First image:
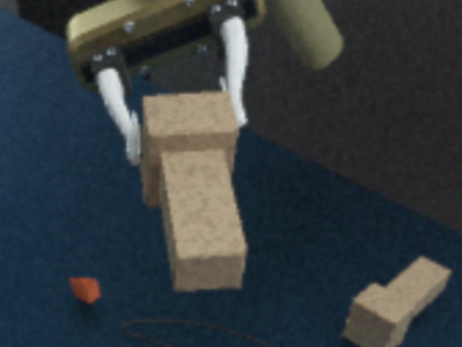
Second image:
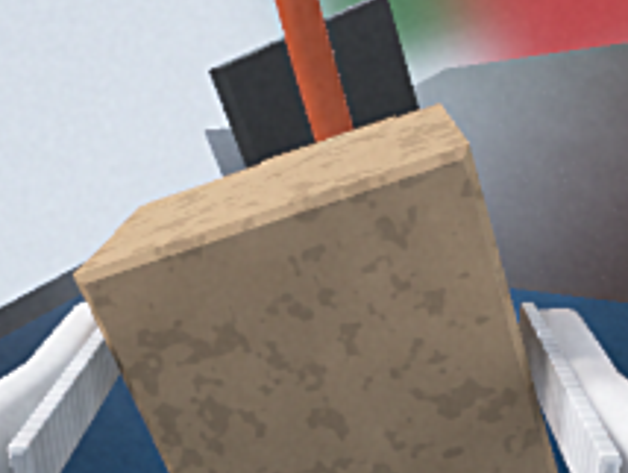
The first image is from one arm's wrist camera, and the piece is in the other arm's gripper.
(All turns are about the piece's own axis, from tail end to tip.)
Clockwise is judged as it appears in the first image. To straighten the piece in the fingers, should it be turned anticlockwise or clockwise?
anticlockwise
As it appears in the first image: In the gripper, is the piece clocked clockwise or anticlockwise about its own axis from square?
clockwise
